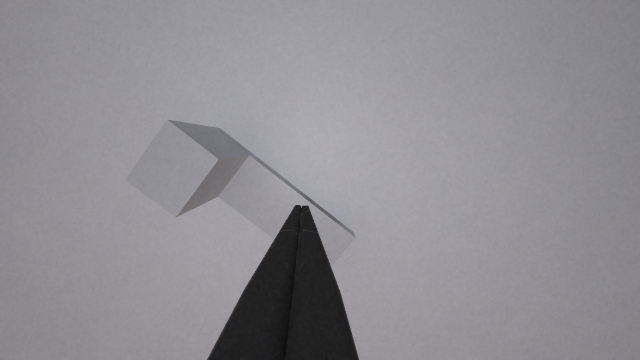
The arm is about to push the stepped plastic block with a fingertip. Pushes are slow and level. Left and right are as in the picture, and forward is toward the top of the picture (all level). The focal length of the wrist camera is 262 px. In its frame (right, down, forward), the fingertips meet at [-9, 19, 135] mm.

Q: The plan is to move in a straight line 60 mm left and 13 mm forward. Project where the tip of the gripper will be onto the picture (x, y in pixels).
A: [184, 191]

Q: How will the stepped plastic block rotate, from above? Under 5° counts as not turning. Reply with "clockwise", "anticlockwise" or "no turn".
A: no turn

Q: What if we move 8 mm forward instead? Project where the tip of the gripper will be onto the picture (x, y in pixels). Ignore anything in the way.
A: [302, 201]

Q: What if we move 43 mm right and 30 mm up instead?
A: [404, 236]

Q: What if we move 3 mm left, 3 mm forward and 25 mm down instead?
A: [301, 199]

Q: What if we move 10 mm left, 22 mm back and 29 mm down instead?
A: [291, 237]

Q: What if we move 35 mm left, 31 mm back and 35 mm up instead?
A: [209, 315]

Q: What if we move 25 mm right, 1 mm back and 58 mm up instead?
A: [371, 270]
